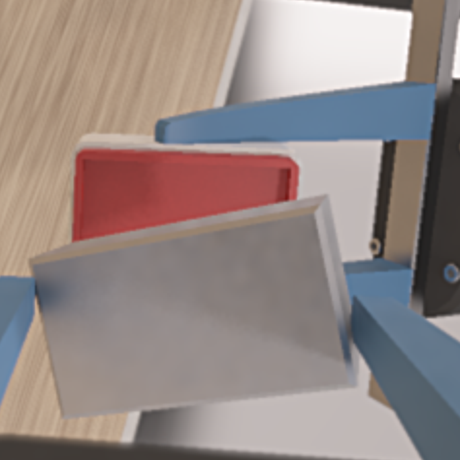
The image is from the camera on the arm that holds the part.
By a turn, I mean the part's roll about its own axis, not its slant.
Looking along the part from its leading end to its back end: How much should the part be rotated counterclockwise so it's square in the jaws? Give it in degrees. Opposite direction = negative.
15
